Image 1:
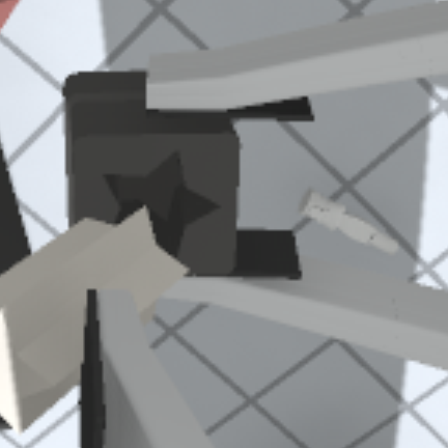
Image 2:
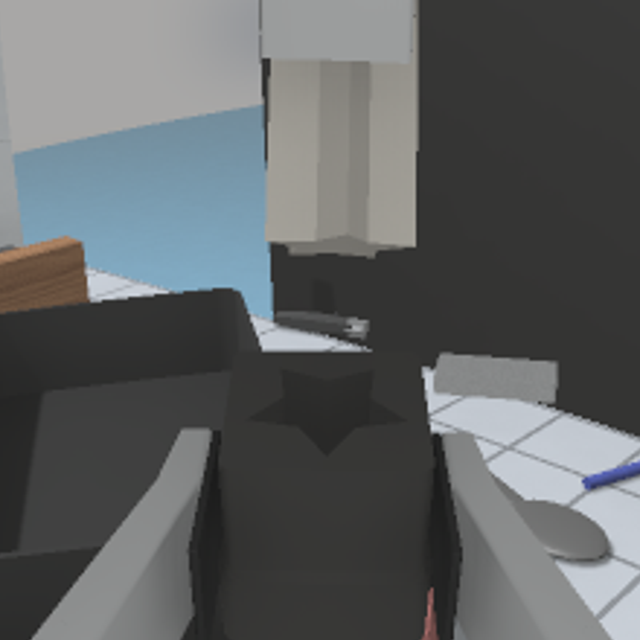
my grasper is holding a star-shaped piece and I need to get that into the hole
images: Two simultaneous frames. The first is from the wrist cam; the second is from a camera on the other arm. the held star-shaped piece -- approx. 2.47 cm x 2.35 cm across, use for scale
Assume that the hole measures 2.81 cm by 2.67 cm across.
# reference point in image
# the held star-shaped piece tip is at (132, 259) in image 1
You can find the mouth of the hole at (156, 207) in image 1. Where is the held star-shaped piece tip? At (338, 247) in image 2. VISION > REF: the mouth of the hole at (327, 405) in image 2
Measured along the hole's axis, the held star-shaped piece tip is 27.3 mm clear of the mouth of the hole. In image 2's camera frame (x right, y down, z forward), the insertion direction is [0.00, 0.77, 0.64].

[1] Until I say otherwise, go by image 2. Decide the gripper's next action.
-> Swing the star-shaped piece's rear end 34 degrees to the near side, pivoting on its leading end. Turn it 5 degrees clockwise, as seen from its rear end. Move the star-shaped piece 1.5 mm left and 7.3 mm to the near side. Then guide it straight in.
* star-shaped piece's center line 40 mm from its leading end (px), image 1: (15, 350)
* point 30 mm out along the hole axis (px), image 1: (169, 272)
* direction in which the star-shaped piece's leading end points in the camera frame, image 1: [0.60, -0.46, 0.66]
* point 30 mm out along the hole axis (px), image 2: (328, 251)
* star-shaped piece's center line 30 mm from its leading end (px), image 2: (341, 77)
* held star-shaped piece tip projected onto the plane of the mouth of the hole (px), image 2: (336, 382)
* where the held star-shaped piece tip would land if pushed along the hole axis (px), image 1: (124, 202)
